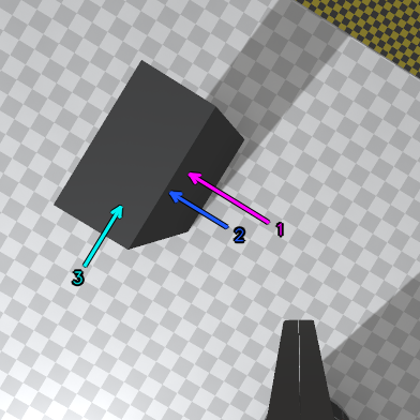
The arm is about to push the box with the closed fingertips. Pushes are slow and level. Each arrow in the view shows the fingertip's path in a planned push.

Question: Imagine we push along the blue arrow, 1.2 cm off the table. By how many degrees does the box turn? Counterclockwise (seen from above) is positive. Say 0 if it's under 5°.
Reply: -28
